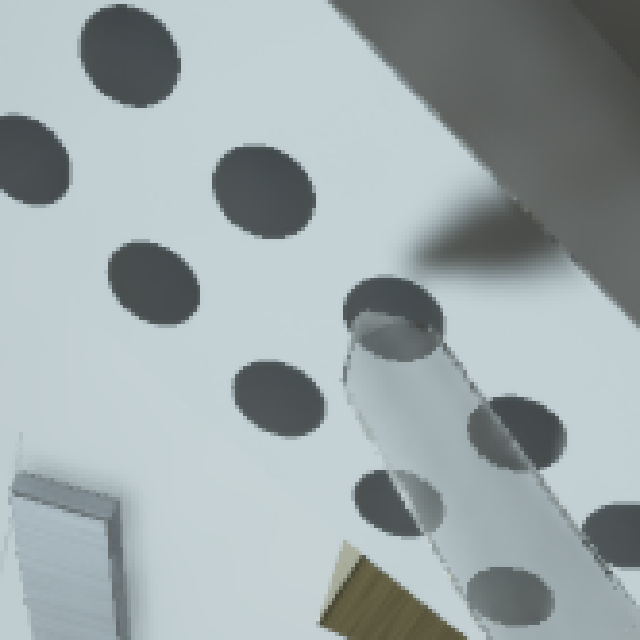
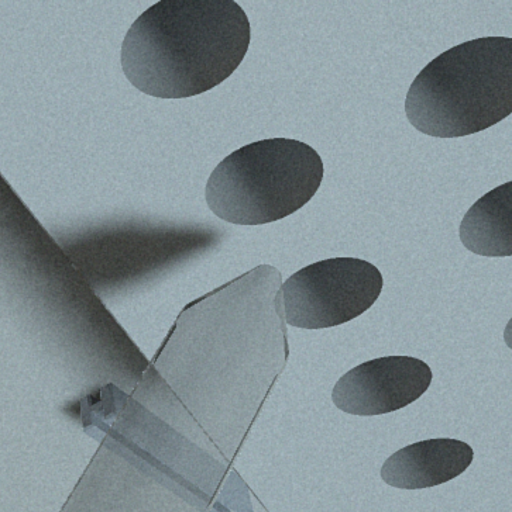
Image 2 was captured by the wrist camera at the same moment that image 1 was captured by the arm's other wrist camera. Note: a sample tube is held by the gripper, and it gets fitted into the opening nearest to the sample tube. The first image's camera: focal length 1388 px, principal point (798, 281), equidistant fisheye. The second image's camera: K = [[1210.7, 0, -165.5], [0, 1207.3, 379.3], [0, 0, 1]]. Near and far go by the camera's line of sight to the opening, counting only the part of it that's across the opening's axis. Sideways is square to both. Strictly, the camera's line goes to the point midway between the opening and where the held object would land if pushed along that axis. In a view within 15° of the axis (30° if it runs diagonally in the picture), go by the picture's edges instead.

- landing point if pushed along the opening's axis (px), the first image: (384, 279)
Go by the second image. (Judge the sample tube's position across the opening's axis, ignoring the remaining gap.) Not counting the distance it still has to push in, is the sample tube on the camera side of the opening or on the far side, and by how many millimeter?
On the far side, 4.9 mm.
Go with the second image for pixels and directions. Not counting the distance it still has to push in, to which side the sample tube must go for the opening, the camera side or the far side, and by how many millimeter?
To the camera side, 4.9 mm.
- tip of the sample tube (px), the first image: (366, 323)
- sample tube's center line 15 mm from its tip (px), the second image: (212, 373)
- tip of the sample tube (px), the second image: (268, 274)
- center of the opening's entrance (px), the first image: (394, 319)
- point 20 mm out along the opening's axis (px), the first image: (348, 441)
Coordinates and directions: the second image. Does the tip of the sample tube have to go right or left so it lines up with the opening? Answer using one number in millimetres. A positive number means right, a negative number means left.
2.4
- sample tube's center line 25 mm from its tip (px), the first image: (449, 456)
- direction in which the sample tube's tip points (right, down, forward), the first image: [-0.54, -0.45, 0.72]
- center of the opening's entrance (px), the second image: (263, 183)
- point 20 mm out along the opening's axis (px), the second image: (312, 326)
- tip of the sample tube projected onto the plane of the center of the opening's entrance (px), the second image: (251, 222)
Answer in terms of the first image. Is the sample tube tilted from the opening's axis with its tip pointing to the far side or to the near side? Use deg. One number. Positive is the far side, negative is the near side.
19
